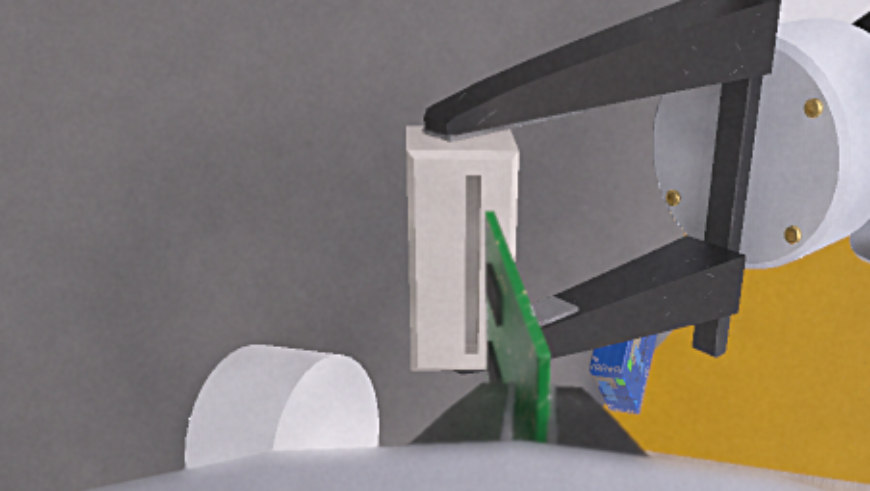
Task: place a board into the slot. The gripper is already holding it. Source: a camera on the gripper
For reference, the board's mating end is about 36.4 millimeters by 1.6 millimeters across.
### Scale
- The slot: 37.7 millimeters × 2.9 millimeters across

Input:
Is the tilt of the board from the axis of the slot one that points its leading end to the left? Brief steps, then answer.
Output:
Leading end at [489, 309]
30 mm back along its center line: [514, 391]
If it were straight, that would be at [505, 391]
The difference has a component of 8.2 px to the right
At about 6.71 px/mm, that's 8.2 / 6.71 = 1.2 mm
Its tail end leans asin(1.2 / 30) = 2° that way, so its leading end points to the left
So: Yes
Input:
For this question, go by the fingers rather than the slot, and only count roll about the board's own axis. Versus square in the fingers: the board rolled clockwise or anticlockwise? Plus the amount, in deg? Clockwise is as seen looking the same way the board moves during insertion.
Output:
Anticlockwise, 1 deg
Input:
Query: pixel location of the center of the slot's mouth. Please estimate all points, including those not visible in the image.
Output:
[472, 268]
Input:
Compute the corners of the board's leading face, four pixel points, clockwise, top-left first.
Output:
[484, 210], [494, 210], [494, 399], [486, 399]
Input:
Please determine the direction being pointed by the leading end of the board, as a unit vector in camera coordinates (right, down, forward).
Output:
[-0.16, -0.47, 0.87]
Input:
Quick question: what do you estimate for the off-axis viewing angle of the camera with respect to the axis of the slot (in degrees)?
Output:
22 deg
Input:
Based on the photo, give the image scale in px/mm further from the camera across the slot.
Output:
4.7
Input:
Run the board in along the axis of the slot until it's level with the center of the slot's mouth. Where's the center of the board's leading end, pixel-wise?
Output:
[480, 262]
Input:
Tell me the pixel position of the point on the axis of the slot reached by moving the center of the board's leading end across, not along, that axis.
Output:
[480, 317]
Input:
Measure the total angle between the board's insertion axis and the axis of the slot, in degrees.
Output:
2 deg
